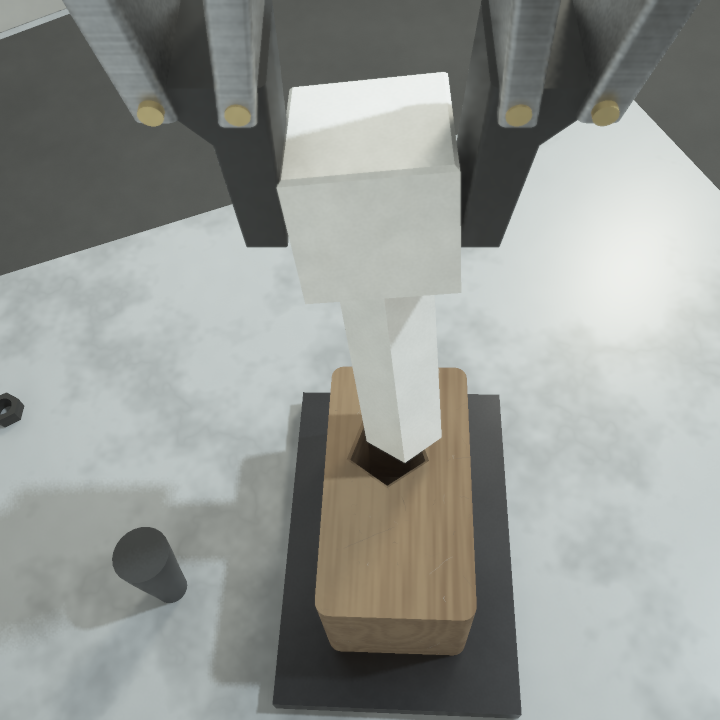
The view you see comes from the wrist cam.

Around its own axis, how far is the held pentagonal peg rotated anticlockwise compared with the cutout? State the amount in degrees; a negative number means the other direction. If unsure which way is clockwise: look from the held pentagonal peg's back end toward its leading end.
2
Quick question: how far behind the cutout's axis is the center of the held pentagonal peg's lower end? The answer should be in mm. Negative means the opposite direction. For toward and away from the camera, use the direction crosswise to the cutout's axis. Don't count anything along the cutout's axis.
3.6
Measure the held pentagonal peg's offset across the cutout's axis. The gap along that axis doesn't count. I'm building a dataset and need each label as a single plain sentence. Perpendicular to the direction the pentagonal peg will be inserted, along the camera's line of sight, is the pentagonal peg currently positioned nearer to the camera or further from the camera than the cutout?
It is positioned further from the camera.
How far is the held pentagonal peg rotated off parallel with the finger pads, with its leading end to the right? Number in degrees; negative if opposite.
7
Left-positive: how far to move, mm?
5.5 mm
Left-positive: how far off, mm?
-5.5 mm
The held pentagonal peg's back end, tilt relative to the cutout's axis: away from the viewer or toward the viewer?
away
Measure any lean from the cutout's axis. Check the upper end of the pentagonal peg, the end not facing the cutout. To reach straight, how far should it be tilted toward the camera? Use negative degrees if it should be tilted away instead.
6°
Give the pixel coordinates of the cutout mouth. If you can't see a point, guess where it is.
[387, 448]
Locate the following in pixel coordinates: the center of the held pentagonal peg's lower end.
[403, 430]
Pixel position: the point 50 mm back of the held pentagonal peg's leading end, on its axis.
[392, 331]
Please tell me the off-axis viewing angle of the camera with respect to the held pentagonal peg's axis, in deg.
34°
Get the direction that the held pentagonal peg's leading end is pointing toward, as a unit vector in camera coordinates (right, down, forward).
[0.12, 0.63, 0.77]
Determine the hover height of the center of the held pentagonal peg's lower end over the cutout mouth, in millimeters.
6.0 mm
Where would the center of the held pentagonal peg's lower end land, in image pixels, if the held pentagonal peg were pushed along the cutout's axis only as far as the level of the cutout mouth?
[403, 438]
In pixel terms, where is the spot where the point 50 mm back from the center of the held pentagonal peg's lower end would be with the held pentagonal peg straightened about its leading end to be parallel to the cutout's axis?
[403, 347]
